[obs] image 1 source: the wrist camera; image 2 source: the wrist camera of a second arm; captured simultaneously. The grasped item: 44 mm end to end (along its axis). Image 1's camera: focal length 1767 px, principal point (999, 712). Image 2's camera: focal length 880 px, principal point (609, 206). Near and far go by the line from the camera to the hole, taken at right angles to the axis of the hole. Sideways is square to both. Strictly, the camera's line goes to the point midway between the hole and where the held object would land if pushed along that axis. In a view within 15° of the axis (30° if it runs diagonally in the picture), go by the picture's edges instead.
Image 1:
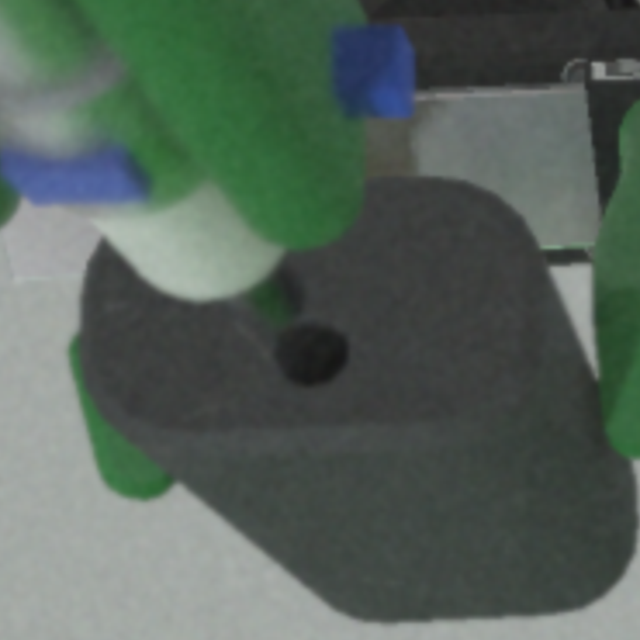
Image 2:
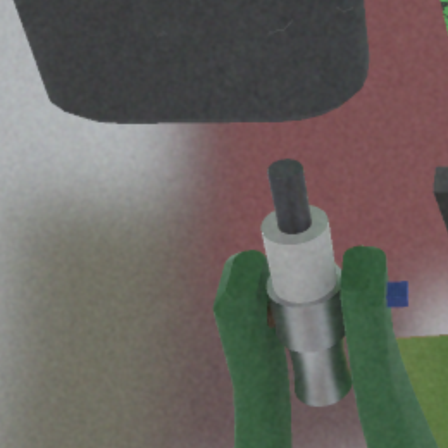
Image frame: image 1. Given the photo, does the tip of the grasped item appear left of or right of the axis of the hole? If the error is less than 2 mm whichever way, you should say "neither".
Right

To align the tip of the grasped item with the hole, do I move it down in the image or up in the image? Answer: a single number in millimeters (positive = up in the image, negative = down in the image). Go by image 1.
+4

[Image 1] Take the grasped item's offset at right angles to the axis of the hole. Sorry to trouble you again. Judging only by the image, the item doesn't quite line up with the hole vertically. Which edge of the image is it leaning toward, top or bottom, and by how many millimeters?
Bottom, 4 mm

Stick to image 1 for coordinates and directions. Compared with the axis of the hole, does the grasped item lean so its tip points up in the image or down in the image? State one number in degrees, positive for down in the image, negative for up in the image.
0.0

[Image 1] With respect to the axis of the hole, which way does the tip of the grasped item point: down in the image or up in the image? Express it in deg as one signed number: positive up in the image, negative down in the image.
0.0

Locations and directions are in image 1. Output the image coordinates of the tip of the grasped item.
(268, 298)

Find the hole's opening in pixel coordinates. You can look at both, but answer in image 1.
(311, 351)

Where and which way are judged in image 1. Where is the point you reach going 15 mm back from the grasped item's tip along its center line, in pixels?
(169, 176)

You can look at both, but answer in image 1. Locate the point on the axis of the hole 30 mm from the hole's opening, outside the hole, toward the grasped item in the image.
(134, 133)

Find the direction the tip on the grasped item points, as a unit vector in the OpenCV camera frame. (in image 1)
[-0.06, 0.20, 0.98]

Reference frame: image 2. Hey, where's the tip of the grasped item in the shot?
(285, 168)

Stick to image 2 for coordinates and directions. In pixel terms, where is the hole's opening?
(227, 63)

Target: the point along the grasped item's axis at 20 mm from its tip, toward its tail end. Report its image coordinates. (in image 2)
(304, 277)

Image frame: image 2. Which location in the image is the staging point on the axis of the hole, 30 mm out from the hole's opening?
(267, 255)

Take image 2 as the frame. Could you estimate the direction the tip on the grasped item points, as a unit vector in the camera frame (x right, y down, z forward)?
[0.08, -0.78, -0.61]

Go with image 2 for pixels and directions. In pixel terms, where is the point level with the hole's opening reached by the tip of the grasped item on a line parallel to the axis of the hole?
(262, 45)

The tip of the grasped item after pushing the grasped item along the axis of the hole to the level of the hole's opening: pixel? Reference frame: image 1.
(358, 409)

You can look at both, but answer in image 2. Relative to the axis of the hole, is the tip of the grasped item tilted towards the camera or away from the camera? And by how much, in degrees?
0.0°
